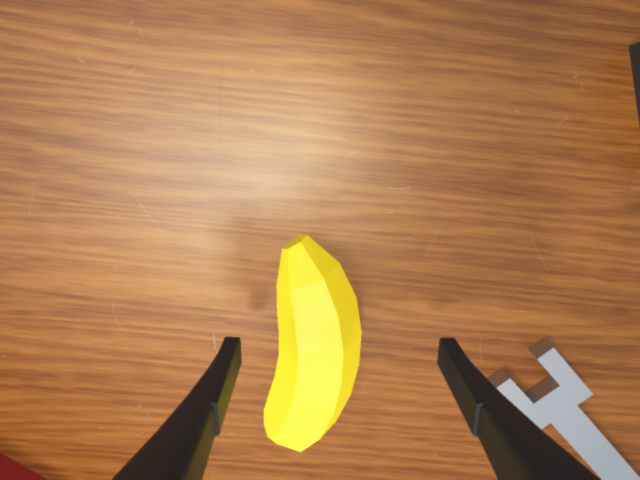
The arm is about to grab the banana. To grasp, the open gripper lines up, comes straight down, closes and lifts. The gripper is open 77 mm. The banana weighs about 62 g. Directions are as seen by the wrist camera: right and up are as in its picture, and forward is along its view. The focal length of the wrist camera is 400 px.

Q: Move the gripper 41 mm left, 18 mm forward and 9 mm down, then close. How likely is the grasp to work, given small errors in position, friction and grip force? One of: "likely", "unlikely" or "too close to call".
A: unlikely

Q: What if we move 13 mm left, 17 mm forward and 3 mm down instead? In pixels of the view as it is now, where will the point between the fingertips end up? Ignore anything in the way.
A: [309, 347]

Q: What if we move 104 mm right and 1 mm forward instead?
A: [603, 350]

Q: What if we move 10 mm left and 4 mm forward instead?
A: [315, 347]

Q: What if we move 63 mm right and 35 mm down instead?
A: [501, 440]

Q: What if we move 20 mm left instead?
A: [288, 350]
